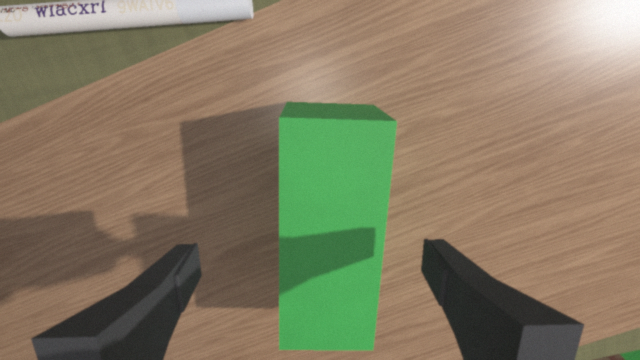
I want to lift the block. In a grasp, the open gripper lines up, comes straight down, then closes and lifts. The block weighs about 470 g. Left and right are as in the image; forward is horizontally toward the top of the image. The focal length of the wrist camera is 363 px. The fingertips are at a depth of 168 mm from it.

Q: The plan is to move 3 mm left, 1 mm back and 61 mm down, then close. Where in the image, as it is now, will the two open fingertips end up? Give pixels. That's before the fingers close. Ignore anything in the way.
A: [223, 208] and [388, 206]

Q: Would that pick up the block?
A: Yes.

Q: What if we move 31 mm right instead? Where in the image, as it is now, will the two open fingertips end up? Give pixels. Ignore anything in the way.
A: [268, 258] and [488, 253]

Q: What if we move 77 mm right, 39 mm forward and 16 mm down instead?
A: [364, 166] and [576, 163]

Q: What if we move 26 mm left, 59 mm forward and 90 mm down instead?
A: [189, 105] and [349, 103]

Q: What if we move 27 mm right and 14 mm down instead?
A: [263, 244] and [467, 240]
